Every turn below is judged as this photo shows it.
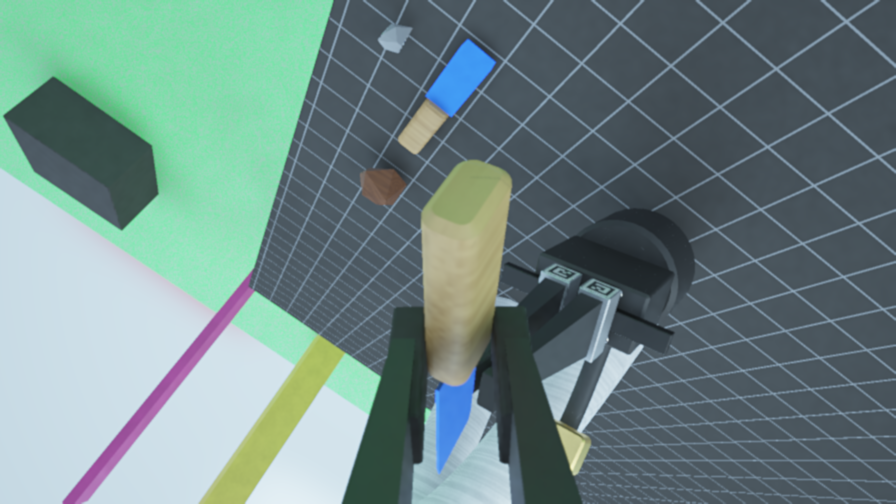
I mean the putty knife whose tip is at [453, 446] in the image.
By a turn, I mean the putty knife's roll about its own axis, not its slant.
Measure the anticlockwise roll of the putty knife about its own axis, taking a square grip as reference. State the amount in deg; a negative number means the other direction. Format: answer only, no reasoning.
-28
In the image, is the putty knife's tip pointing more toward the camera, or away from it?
away
